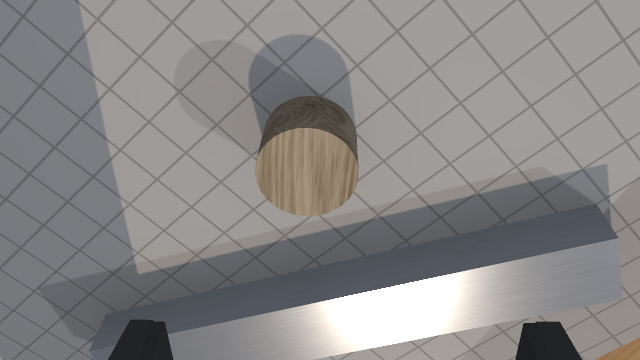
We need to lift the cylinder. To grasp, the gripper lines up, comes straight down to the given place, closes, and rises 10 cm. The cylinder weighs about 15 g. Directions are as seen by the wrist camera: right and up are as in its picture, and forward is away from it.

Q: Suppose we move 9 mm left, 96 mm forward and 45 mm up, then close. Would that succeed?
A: Yes
